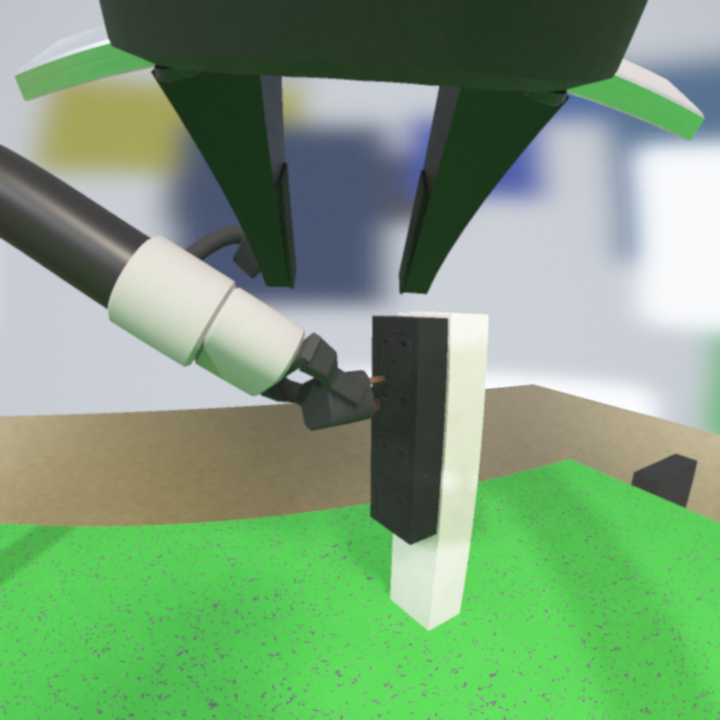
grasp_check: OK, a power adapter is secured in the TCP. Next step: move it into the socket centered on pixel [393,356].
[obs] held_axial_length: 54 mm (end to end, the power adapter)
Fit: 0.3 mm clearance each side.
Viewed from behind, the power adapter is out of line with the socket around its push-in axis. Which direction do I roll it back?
Clockwise
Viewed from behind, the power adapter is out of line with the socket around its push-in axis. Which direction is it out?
Counterclockwise
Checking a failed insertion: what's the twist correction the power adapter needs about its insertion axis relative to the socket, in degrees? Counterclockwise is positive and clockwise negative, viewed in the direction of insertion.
-21.2°
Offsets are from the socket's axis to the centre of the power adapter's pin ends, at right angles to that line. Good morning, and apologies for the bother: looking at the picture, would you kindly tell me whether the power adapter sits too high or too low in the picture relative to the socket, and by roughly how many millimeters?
Too low, by 27.2 mm
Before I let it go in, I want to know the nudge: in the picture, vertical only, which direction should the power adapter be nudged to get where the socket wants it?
Up
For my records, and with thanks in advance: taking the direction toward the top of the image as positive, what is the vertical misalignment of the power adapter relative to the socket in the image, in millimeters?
-27.2 mm
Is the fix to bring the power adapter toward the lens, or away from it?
Toward the lens, 7.5 mm.
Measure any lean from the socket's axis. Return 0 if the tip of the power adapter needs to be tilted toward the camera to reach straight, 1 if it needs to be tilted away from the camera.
0
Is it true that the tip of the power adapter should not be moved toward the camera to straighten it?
No
